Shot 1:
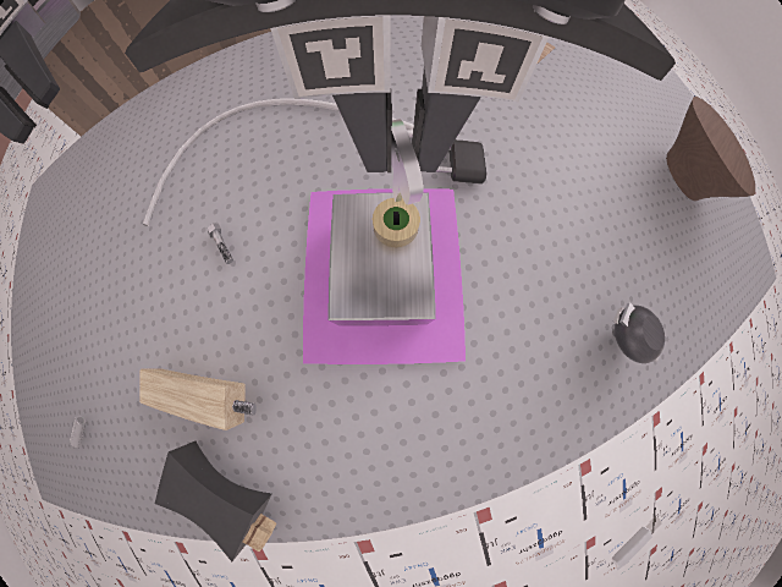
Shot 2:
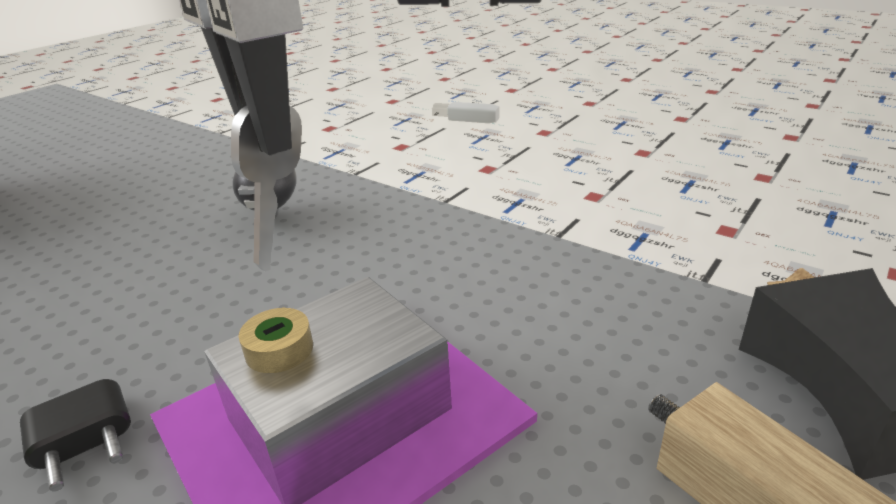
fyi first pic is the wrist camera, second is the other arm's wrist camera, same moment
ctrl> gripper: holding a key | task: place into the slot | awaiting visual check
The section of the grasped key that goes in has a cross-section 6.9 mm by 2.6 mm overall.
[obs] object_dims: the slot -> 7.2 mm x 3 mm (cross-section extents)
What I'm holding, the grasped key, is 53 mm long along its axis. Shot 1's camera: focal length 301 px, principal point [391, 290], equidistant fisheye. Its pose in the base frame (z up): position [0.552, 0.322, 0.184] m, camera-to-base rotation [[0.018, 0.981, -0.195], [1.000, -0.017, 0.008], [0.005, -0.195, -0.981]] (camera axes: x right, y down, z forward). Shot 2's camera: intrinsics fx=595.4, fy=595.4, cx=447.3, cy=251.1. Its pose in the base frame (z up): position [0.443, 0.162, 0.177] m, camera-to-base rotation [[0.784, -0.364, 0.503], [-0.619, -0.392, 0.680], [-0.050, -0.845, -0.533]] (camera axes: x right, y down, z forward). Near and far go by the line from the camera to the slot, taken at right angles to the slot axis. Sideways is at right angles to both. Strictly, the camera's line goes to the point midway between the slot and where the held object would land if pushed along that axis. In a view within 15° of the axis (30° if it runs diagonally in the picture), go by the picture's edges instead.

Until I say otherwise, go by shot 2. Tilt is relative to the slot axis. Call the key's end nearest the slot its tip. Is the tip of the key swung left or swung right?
It's swung left.

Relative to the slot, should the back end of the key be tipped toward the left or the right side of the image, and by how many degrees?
Toward the left side, 14 degrees

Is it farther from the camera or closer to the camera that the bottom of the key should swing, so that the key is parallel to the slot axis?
farther

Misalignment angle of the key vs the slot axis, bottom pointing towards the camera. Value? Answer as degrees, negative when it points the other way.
+4

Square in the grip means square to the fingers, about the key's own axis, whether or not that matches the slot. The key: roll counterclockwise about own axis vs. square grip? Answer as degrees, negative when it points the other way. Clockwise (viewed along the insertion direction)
+16

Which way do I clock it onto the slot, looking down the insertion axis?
Clockwise

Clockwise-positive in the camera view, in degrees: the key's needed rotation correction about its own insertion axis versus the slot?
16°
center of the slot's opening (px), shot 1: [396, 218]
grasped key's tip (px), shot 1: [397, 199]
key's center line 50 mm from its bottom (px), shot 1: [404, 151]
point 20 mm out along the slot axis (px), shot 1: [397, 198]
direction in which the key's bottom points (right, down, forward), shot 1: [-0.01, -0.05, 1.00]
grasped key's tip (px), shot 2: [265, 269]
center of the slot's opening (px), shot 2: [273, 328]
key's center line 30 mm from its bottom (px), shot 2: [267, 180]
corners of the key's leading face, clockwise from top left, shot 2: [259, 268], [264, 266], [270, 269], [265, 271]
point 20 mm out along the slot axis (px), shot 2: [261, 280]
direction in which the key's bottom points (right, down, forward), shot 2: [-0.14, 0.91, 0.39]
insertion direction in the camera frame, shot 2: [0.05, 0.84, 0.53]
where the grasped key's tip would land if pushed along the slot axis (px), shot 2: [279, 326]
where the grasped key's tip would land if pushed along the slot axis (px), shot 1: [396, 222]
